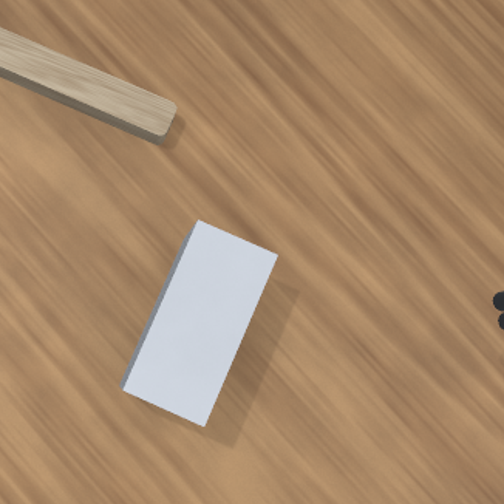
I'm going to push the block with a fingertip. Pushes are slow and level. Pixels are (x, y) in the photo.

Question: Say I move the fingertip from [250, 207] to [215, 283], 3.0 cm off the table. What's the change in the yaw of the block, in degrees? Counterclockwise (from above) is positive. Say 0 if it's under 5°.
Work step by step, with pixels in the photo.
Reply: In the photo, it goes mostly down.
The center of mass is at [193, 324].
The push's line passes through the center of mass.
Pushing down, through the center of mass, slides it with almost no turn.
Answer: 0
